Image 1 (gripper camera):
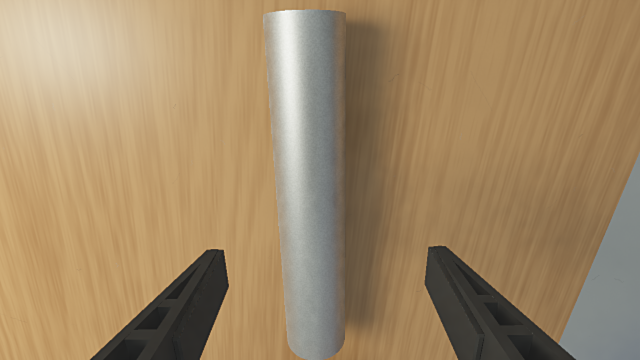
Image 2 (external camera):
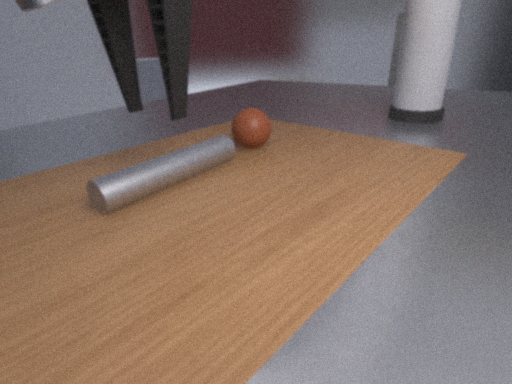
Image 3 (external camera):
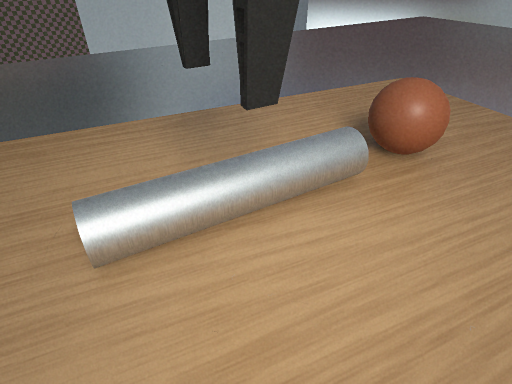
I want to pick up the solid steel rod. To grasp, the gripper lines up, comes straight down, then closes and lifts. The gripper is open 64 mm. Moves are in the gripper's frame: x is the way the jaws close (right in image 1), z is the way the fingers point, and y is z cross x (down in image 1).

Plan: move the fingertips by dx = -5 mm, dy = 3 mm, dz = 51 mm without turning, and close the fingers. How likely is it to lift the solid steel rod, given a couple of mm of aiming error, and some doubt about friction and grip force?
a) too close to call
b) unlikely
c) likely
a
